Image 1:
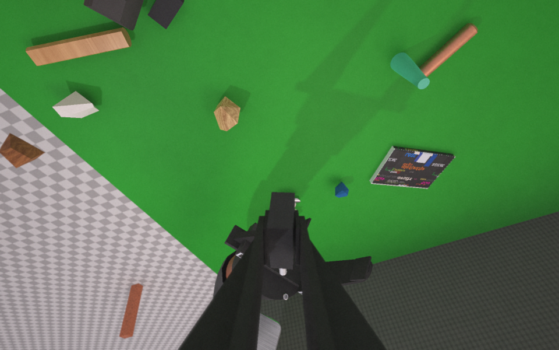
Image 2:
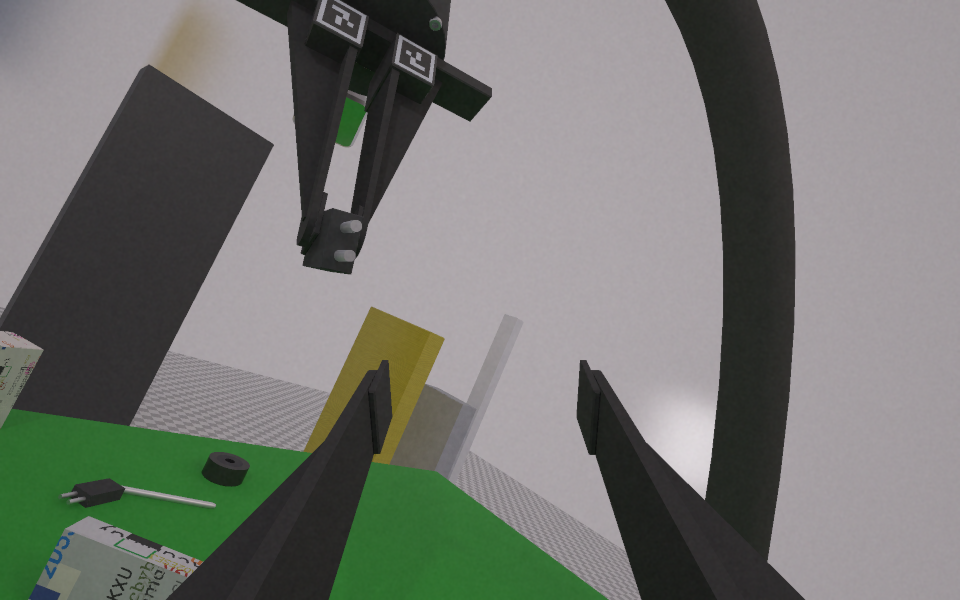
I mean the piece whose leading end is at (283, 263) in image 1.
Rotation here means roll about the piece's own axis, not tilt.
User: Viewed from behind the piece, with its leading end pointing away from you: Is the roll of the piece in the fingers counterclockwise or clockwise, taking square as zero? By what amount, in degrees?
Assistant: 4° clockwise

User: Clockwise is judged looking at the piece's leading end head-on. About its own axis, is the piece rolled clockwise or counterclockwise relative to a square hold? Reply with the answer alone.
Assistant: Counterclockwise

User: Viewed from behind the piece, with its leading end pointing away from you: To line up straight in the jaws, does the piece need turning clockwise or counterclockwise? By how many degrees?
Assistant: 4° counterclockwise
